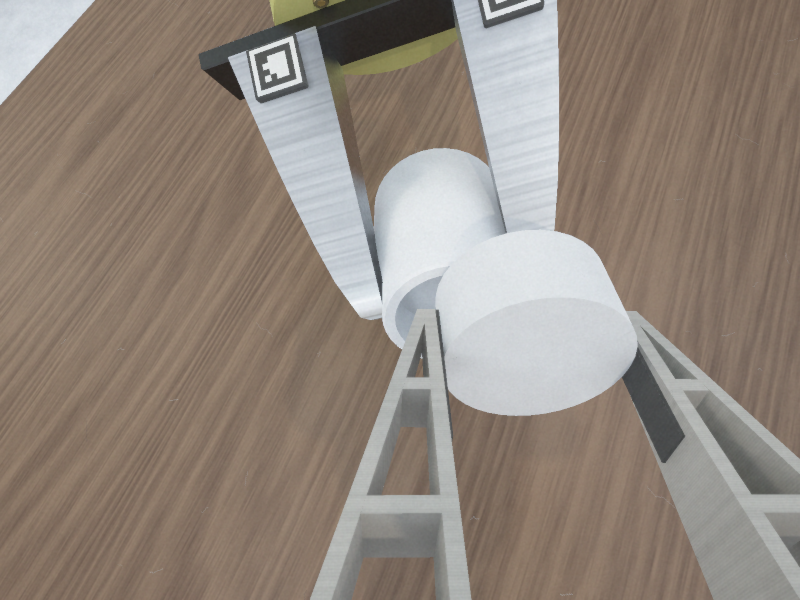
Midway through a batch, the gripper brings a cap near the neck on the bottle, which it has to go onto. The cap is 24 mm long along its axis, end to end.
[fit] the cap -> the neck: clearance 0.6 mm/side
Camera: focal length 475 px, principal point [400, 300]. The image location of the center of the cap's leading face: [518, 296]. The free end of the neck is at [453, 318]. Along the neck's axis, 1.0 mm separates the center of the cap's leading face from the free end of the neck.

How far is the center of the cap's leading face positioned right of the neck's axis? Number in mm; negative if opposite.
+19.3
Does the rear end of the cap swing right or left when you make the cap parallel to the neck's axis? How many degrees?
1 degree right
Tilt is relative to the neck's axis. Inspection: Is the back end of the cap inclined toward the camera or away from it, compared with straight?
The back end is inclined 2° away from the camera.
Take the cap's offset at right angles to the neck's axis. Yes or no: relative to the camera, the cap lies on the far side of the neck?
No
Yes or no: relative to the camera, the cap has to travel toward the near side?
No
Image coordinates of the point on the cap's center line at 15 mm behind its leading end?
[529, 337]
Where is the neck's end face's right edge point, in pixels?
[521, 305]
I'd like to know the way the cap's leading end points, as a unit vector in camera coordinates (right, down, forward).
[-0.01, -0.71, 0.71]
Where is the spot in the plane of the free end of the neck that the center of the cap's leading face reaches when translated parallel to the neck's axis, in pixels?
[517, 294]
